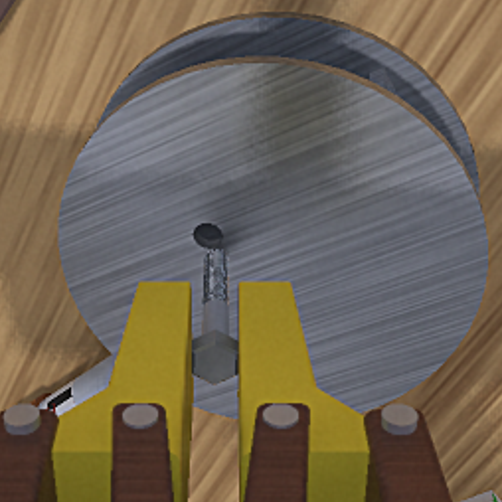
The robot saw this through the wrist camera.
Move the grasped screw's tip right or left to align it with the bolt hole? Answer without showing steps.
Left
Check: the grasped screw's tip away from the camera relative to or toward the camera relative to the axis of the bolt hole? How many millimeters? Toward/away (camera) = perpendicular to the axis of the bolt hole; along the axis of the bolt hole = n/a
Away, 3 mm
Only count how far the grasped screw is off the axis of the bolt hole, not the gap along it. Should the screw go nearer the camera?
Yes
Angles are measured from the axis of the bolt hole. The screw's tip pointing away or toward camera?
away
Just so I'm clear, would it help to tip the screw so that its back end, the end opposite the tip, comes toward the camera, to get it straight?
No
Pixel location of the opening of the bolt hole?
x=208, y=235
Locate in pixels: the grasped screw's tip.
x=217, y=259
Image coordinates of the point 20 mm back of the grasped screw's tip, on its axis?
x=215, y=312
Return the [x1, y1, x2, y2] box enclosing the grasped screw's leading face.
[204, 248, 229, 270]
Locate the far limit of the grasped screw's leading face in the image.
x=214, y=269
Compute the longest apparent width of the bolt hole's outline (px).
30 px
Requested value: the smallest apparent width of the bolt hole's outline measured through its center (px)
25 px
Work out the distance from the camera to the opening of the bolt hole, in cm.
19.2 cm
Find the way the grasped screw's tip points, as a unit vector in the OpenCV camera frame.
[0.00, -0.50, 0.87]
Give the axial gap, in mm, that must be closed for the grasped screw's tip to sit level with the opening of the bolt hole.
3 mm
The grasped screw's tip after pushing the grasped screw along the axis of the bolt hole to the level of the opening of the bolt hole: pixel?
x=218, y=252
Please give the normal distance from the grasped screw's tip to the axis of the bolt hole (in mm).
4 mm
